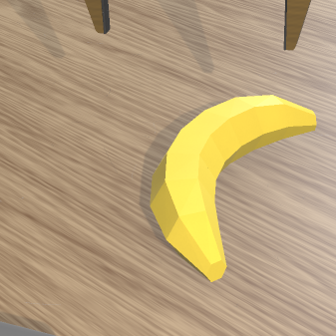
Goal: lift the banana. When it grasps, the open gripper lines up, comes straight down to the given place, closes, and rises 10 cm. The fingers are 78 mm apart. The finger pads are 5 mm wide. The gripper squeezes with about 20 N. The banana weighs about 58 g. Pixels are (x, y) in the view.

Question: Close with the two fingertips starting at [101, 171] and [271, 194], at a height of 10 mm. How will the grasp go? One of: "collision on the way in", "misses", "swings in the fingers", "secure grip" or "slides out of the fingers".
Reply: secure grip
